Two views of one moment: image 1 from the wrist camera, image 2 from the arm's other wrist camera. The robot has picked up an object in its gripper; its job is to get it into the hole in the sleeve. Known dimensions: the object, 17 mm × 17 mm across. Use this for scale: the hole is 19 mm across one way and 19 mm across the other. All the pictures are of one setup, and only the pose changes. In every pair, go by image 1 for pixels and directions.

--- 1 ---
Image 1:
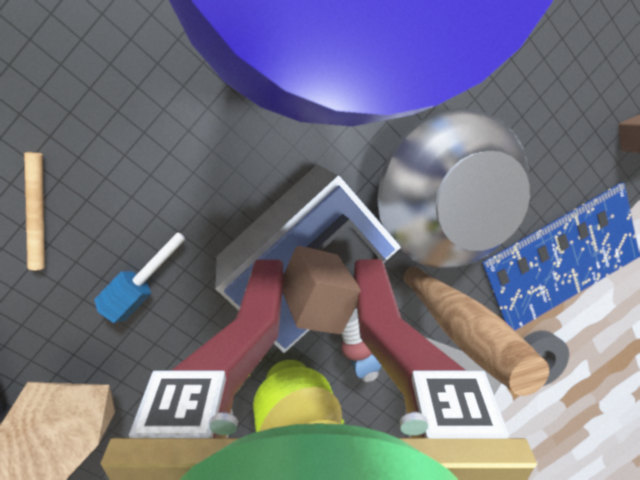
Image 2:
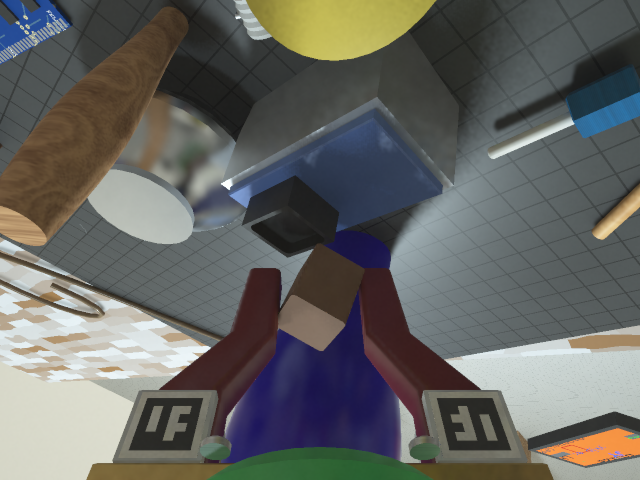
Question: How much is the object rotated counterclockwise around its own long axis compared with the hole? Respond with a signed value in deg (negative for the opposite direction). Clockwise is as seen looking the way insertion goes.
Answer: +28
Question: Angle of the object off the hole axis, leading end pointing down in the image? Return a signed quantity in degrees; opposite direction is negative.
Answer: -16
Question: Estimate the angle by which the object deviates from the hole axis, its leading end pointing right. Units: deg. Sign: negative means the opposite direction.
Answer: -9
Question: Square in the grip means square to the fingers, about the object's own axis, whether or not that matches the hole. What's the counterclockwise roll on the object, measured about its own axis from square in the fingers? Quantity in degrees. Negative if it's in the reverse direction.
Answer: -24
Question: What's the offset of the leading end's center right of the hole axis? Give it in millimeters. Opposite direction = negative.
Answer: -16.3
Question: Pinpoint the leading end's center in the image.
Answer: (309, 270)
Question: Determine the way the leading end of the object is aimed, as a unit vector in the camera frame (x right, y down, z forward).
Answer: [-0.31, -0.46, 0.83]

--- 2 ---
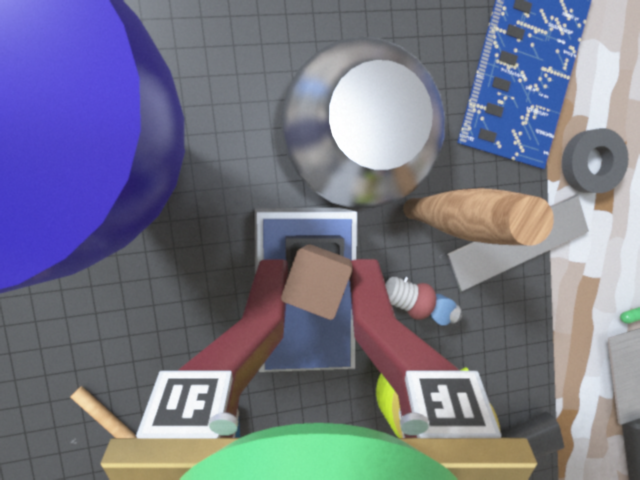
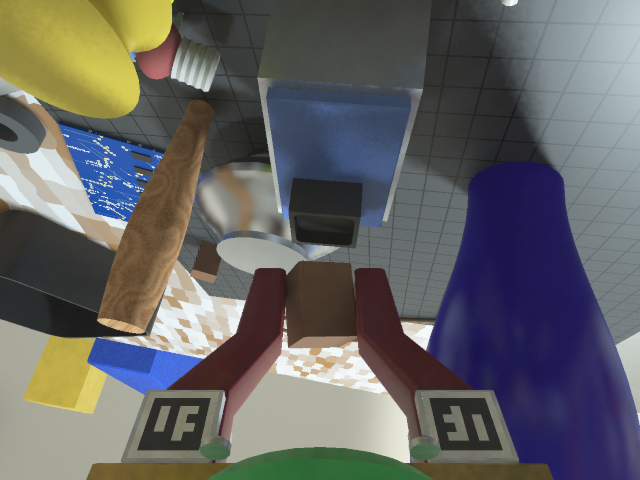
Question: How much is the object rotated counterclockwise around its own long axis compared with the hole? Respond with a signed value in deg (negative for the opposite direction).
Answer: -20
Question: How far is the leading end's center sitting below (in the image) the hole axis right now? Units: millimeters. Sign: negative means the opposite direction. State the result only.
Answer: 0.0
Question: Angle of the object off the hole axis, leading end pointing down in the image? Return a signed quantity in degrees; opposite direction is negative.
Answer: +4
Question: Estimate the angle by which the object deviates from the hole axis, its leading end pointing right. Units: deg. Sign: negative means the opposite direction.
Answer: +10
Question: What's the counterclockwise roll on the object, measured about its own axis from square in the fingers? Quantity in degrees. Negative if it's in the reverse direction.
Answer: -20
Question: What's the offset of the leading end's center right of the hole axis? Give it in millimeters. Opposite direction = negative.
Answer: +1.0
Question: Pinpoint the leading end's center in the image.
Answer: (321, 274)
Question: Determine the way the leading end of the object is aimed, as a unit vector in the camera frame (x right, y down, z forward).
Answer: [0.08, -0.03, 1.00]

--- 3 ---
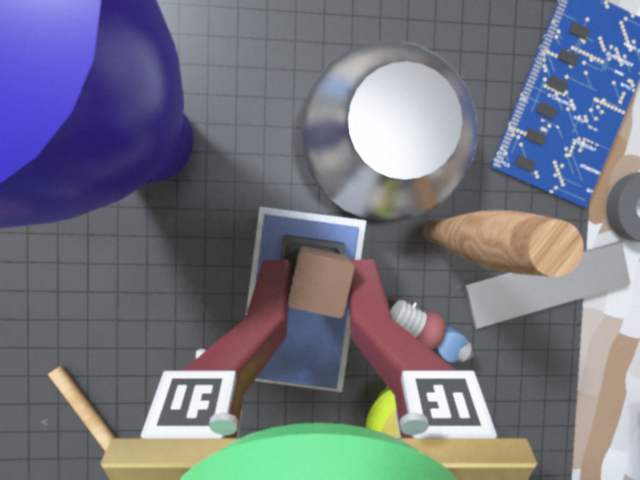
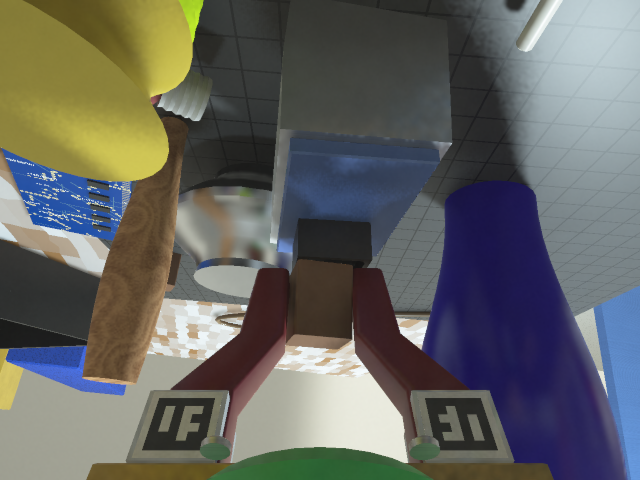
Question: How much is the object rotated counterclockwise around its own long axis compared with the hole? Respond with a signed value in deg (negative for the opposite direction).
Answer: -5
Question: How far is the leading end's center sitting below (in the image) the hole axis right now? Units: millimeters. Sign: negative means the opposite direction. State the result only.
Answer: +0.9
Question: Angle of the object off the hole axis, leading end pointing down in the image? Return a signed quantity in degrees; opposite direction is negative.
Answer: 0
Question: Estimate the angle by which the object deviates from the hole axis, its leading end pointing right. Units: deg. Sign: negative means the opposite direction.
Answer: -2
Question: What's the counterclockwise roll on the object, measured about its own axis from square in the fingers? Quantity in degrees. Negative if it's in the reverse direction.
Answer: -13
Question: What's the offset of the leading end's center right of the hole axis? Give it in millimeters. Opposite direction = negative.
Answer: +3.0
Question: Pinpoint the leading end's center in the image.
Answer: (318, 274)
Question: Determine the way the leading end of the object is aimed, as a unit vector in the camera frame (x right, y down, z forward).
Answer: [-0.04, -0.05, 1.00]

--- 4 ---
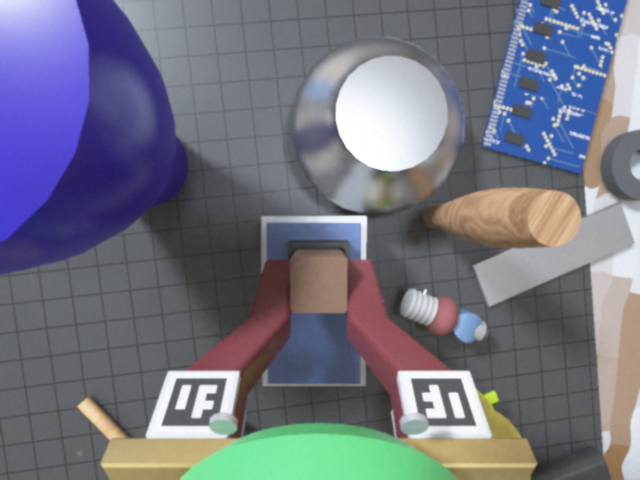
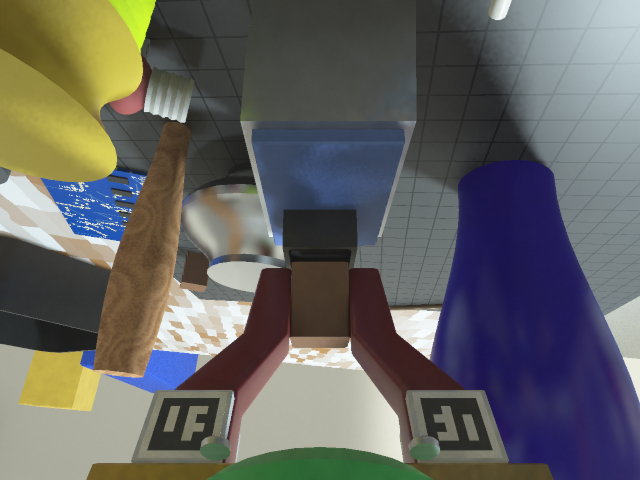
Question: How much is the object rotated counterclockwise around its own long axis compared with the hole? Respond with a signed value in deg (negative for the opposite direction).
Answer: 0
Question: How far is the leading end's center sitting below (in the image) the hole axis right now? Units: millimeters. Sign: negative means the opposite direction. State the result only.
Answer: 0.0
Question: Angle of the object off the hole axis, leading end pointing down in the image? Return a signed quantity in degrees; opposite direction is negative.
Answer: 0
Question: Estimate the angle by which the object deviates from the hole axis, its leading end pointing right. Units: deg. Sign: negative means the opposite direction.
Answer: 0
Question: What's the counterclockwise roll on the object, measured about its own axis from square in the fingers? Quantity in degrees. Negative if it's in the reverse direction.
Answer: 0
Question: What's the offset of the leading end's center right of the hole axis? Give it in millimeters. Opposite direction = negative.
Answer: 0.0
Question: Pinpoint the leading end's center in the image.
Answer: (318, 274)
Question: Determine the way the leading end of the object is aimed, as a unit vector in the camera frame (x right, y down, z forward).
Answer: [0.00, -0.05, 1.00]

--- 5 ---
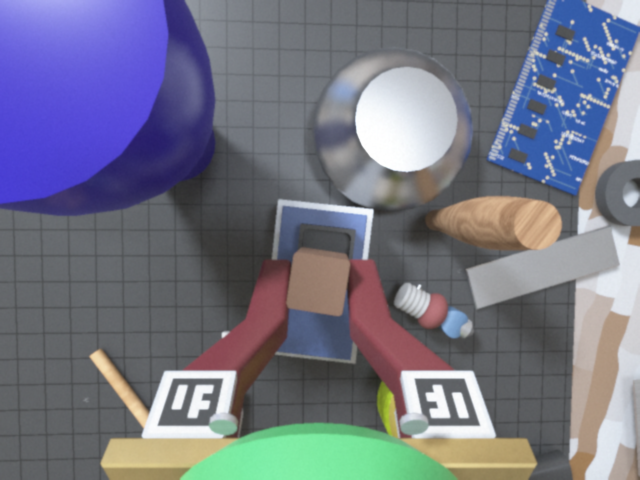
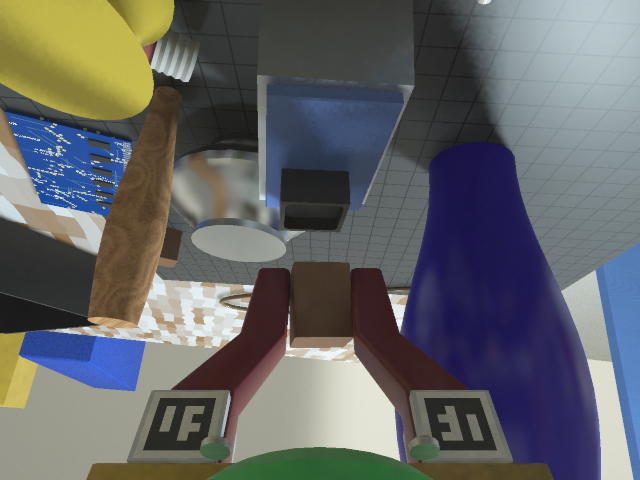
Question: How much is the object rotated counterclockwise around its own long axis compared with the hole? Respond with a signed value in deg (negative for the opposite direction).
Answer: -2
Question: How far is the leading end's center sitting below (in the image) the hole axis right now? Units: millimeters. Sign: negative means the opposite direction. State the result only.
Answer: +5.1
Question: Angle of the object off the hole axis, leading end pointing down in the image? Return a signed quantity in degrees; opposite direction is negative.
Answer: 0
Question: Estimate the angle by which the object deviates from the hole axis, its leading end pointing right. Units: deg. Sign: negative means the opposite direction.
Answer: +1
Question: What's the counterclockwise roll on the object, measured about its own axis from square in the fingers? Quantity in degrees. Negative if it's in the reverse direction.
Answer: -9
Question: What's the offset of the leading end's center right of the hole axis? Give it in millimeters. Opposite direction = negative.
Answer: -1.7
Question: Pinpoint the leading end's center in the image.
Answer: (320, 274)
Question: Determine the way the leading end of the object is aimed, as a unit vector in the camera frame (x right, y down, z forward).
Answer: [0.03, -0.04, 1.00]

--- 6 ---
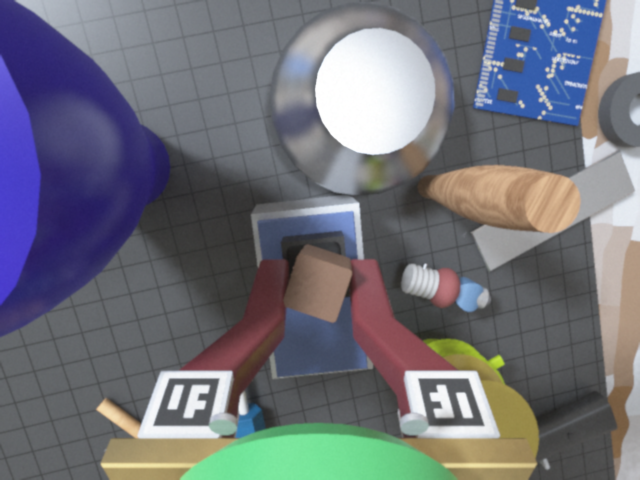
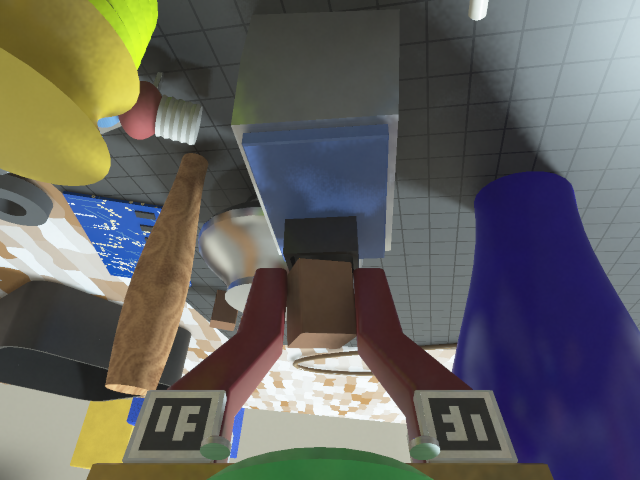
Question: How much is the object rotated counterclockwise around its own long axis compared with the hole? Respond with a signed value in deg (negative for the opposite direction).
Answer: -24
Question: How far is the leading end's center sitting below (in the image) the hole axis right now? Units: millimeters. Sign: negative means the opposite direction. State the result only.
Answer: +1.0
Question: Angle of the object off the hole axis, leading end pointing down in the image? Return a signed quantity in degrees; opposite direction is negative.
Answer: +4
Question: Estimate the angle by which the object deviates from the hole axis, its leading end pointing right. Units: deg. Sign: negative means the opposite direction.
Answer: +4
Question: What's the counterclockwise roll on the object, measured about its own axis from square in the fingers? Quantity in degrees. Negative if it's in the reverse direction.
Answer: -18
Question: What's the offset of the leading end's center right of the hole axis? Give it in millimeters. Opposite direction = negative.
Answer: +1.9
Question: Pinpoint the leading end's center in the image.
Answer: (321, 273)
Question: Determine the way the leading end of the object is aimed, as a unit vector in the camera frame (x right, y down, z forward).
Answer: [0.06, -0.10, 0.99]
